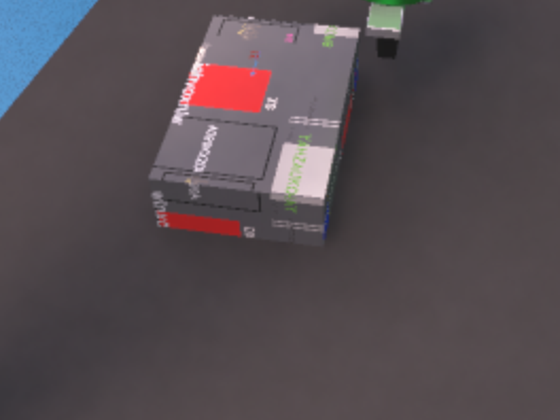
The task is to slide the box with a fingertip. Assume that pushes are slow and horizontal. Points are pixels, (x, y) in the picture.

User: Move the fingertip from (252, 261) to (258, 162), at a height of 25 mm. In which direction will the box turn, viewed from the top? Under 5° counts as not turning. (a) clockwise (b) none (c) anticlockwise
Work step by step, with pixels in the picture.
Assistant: In the picture, it goes mostly up.
The center of mass is at (264, 121). Projected to the push's height, it's at (264, 112).
The push's line passes through the center of mass.
Pushing up, through the center of mass, slides it with almost no turn.
Answer: b
